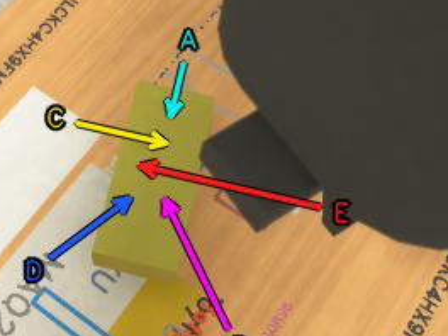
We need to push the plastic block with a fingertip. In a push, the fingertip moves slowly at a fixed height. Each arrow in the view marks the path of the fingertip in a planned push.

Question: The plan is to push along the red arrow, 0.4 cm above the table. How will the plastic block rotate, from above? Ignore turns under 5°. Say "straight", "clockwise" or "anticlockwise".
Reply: anticlockwise
